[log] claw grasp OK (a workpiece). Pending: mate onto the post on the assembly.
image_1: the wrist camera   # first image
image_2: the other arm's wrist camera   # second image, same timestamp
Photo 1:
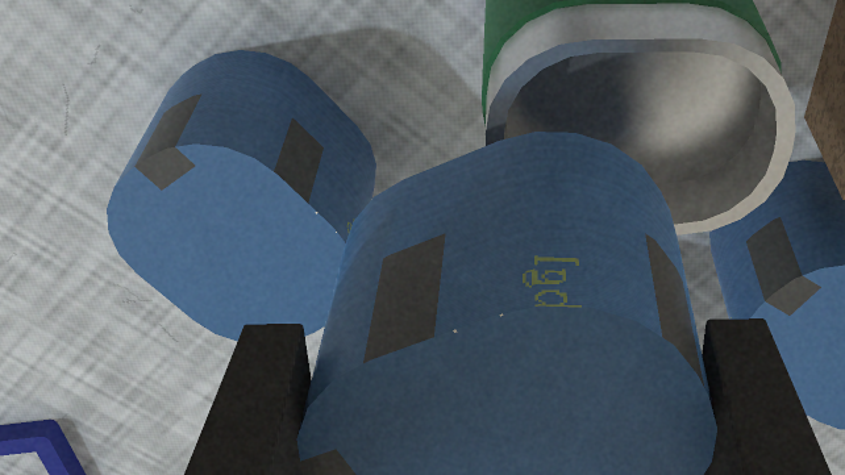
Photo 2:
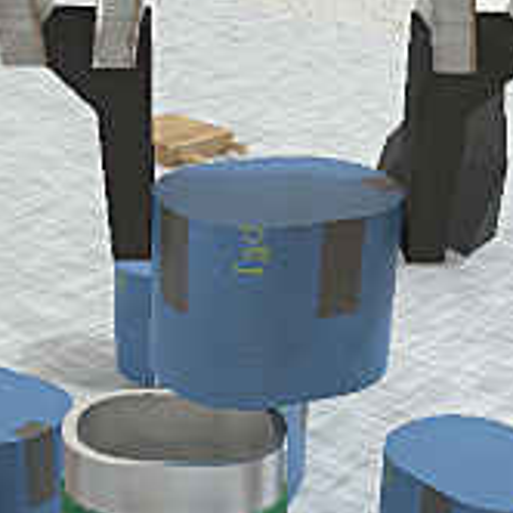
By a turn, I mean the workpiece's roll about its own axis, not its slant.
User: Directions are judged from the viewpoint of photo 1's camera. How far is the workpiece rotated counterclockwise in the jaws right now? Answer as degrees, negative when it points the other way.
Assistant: 25
